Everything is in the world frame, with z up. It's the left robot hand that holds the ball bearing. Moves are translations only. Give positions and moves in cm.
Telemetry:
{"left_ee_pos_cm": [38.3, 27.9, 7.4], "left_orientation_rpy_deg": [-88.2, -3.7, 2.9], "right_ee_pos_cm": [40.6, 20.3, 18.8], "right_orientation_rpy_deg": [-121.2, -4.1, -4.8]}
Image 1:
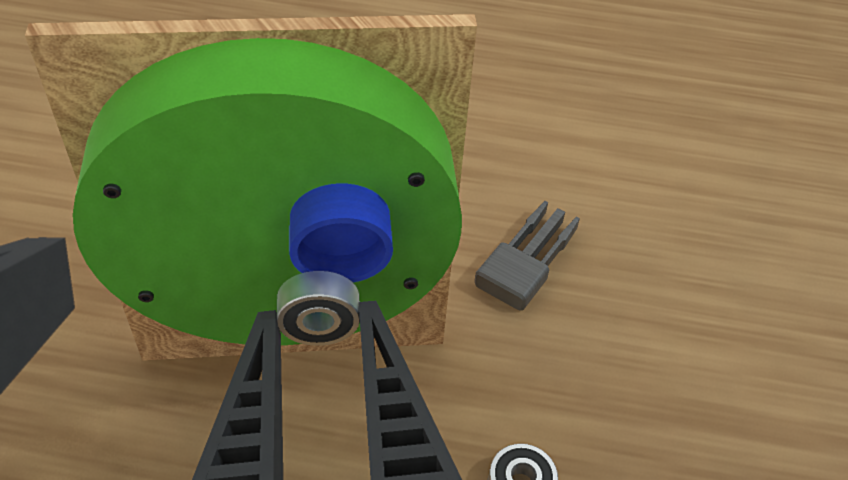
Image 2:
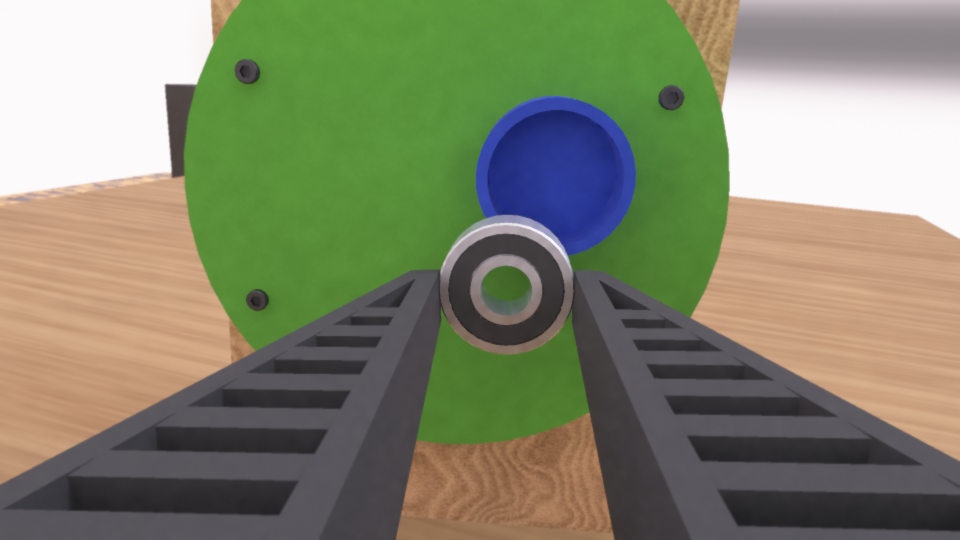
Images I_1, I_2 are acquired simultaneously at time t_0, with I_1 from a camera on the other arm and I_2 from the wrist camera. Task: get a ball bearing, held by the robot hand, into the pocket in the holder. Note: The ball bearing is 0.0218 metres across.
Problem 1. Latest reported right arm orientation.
[-121.2, -4.1, -4.8]
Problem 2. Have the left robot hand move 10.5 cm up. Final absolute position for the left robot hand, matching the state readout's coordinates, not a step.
[38.3, 27.9, 17.9]
